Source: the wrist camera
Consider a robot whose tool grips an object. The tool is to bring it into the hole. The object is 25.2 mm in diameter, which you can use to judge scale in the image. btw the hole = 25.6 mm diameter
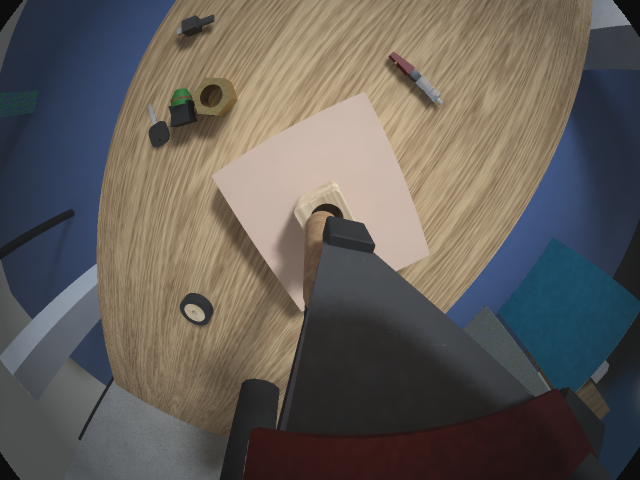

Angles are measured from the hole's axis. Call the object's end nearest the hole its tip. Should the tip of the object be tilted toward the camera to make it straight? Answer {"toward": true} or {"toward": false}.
{"toward": true}
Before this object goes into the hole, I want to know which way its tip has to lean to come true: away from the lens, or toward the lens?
Toward the lens
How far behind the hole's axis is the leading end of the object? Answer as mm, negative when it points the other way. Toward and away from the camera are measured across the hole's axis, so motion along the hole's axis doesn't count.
+4.8
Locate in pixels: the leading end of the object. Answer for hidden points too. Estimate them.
[321, 226]
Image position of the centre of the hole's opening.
[327, 219]
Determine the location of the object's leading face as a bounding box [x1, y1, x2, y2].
[308, 213, 335, 239]
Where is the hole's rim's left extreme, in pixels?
[310, 221]
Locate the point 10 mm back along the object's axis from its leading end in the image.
[322, 229]
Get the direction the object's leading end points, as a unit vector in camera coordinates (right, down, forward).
[-0.04, -0.29, 0.96]
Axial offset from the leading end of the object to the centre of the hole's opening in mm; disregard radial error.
1.6 mm
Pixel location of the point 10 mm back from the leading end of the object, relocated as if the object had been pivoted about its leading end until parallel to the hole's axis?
[322, 231]
